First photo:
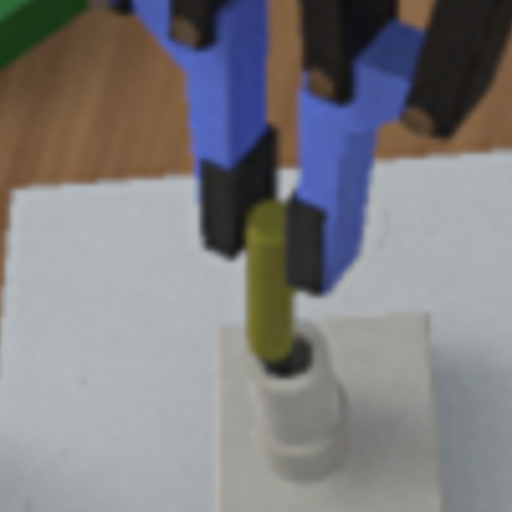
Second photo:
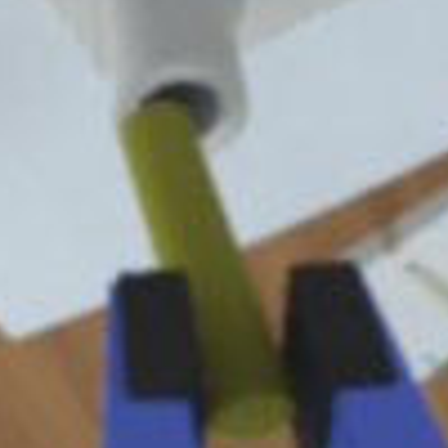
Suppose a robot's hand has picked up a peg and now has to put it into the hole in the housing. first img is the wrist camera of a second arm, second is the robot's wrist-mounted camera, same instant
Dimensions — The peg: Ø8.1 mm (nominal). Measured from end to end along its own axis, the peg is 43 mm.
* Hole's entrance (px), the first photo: [286, 354]
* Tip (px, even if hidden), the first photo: [270, 341]
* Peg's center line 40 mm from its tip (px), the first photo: [273, 228]
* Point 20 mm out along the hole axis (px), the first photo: [273, 296]
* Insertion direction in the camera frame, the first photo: [0.05, 0.62, 0.79]
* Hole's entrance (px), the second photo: [181, 115]
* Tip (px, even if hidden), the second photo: [154, 126]
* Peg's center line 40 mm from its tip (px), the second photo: [246, 396]
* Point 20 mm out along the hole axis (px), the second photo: [196, 239]
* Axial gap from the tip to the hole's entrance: 2 mm
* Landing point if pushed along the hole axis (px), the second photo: [152, 115]
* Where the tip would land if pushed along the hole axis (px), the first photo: [271, 347]
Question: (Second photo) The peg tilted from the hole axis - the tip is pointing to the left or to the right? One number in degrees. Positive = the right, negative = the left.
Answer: -8.4
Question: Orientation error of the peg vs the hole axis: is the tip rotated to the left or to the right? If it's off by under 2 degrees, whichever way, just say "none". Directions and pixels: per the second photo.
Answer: Left
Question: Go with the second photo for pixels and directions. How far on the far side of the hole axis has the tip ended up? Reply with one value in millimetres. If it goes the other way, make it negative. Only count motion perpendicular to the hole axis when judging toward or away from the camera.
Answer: -1
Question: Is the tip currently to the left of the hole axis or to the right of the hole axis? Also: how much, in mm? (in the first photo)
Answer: Left, 2 mm
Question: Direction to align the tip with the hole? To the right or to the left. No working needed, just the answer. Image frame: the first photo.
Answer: Right
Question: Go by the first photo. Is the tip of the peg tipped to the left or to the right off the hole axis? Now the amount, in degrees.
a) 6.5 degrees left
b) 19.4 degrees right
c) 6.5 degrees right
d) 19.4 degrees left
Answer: a
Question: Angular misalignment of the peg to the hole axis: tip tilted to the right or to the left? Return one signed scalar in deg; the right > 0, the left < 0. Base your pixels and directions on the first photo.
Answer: -6.5
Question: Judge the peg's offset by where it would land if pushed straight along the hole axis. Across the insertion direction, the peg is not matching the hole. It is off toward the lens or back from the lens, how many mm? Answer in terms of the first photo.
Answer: Back from the lens, 2 mm.
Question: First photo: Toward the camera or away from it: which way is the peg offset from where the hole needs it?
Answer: Away
